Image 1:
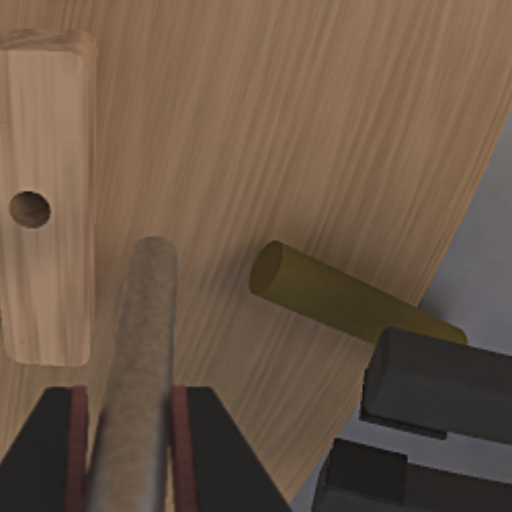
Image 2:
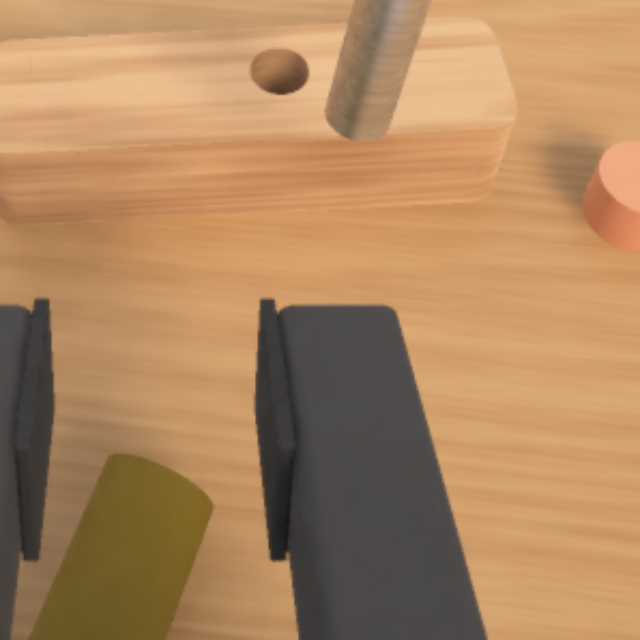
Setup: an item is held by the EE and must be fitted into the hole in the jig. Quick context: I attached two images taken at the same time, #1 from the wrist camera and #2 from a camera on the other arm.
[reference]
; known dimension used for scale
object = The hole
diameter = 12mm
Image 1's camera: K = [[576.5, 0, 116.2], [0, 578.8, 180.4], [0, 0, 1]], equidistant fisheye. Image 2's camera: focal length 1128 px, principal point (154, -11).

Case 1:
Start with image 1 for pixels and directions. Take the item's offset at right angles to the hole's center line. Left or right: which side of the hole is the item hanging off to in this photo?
right
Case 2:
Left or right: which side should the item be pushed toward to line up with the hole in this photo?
left
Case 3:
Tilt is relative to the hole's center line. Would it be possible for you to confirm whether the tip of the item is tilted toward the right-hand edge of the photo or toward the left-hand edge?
It is tilted toward the right-hand edge.
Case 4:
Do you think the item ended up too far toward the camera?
Yes
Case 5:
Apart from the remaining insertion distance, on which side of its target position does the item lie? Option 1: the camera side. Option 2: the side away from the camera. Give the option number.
1
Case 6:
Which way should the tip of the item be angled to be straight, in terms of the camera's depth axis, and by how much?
Toward the camera, 5°
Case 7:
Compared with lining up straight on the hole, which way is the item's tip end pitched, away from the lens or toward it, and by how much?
Away from the lens, 5°
